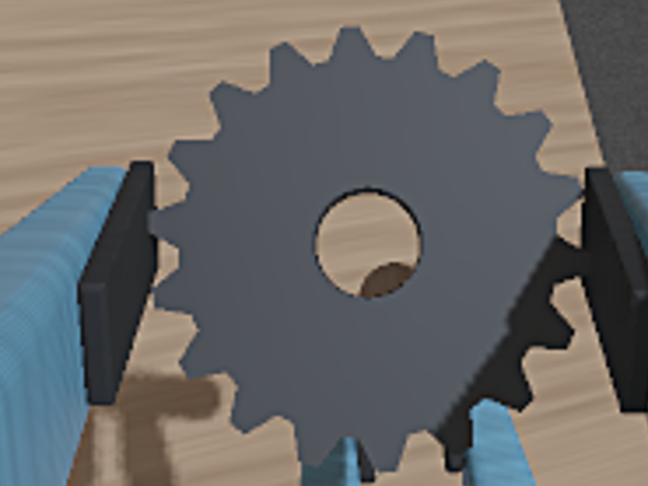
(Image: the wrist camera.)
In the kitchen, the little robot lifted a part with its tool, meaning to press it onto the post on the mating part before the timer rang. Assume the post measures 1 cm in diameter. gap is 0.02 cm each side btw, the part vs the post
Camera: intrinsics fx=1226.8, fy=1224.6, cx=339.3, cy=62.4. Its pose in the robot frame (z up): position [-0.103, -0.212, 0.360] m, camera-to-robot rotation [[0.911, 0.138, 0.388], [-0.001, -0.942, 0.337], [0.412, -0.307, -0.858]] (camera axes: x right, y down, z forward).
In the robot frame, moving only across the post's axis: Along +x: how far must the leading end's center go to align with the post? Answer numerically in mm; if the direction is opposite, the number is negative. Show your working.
Move right ≈ 3.7 mm, along [0.90, 0.00, 0.43]
Move down in the image ≈ -0.1 mm, along [0.01, -1.00, -0.01]
x: 3.7 × 0.9 + -0.1 × 0.01 = 3.3 mm
=> 3.3
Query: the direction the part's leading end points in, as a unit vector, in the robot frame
[0.43, 0.17, -0.89]
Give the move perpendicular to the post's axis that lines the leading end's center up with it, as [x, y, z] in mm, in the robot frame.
[3.4, 0.1, 1.6]
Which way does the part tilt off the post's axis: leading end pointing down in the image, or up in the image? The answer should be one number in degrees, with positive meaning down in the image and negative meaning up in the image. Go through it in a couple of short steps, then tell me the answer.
Leading end at (367, 244)
10 mm back along its center line: (367, 242)
If it were straight, that would be at (367, 225)
The difference has a component of 16.3 px down in the image
At about 10.49 px/mm, that's 16.3 / 10.49 = 1.6 mm
Its back end leans asin(1.6 / 10) = 9° that way, so its leading end points up in the image
=> -9
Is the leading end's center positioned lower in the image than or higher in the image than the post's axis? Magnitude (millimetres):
0.1 mm lower
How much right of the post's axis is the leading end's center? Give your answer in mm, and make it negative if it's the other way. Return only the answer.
-3.7
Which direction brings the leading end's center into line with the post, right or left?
right
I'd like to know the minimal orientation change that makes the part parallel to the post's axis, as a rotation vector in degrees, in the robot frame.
[-8, 0, -4]
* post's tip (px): (395, 299)
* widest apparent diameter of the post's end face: 65 px
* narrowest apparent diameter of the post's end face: 64 px
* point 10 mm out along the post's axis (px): (397, 287)
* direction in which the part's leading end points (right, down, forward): [0.02, 0.17, 0.98]
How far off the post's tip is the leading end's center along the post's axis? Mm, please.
Can't tell exactly from nearly end-on: roughly 37 to 54 mm. A side view would settle it.
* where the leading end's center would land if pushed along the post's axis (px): (368, 300)
